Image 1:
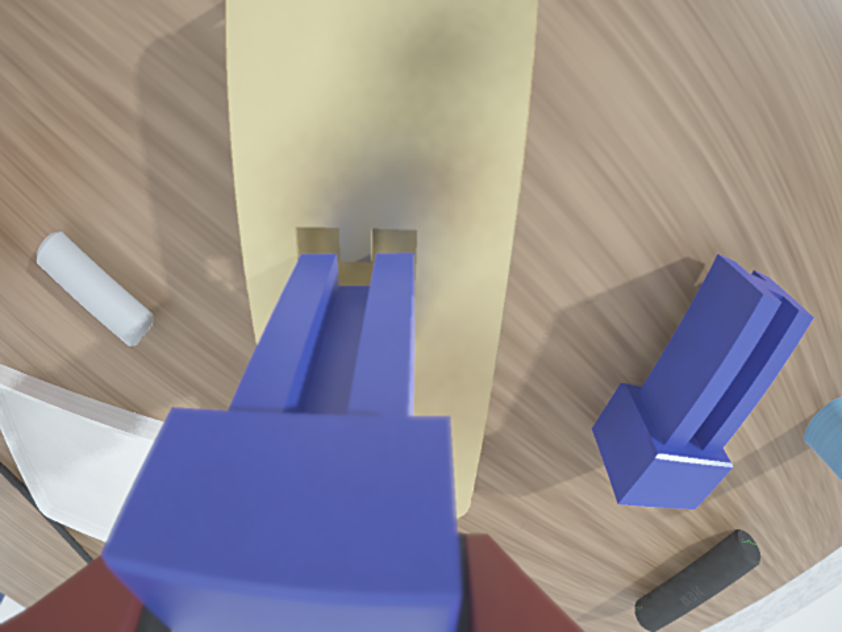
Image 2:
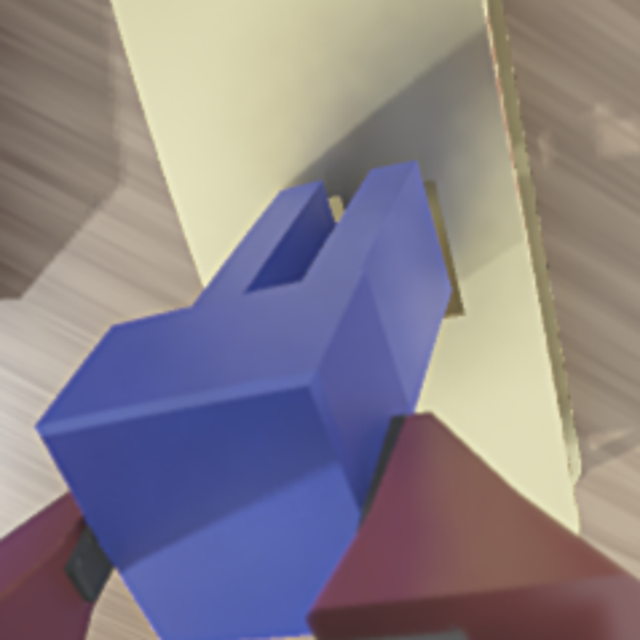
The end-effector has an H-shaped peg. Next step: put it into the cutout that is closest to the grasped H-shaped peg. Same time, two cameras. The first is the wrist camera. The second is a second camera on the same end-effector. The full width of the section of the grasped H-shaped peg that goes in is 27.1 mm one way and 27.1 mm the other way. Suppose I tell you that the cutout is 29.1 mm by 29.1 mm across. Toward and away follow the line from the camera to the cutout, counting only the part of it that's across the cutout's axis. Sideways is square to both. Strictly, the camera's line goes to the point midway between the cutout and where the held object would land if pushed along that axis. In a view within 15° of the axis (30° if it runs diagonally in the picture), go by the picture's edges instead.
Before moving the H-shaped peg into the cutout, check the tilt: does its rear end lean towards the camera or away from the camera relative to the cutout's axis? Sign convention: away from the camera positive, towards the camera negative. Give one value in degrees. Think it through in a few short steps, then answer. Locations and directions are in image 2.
If it were straight, the H-shaped peg would be seen about 28° from end-on
It's seen about 27° from end-on
Its rear end leans 28 - 27 = 1° towards the camera, so its tip points away from the camera
=> -1

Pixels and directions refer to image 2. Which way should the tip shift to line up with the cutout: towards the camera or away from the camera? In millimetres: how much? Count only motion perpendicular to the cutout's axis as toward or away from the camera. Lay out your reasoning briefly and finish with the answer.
Image 2: tip at (366, 240), cutout at (377, 261)
Image 1: tip at (359, 302), cutout at (356, 283)
Let g be the gap along the axis, d the offset away from image 2's camera, and s the offset to the right in image 2
s ≈ -3.6 mm
In image 2 it looks -2.9 mm out along the axis: 0.48 g + 0.88 d + 0.02 s = -2.9
In image 1 it looks 4.4 mm out along the axis: 0.47 g - 0.83 d - 0.3 s = 4.4
Solving: g = 0.7 mm, d = -3.6 mm
=> away, 3.6 mm

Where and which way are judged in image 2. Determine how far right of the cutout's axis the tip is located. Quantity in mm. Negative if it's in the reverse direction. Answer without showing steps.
-3.6

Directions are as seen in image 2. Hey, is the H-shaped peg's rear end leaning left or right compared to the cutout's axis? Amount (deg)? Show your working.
Tip at (366, 240)
50 mm back along its center line: (294, 380)
If it were straight, that would be at (301, 387)
The difference has a component of 8.4 px left
At about 6.72 px/mm, that's 8.4 / 6.72 = 1.2 mm
Its rear end leans asin(1.2 / 50) = 1° that way, so its tip points right
=> left, 1°
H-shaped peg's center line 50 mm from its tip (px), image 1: (329, 456)
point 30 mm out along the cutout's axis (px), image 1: (336, 354)
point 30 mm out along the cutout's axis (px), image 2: (344, 342)
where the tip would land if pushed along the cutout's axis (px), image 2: (366, 238)
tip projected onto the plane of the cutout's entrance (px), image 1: (360, 301)
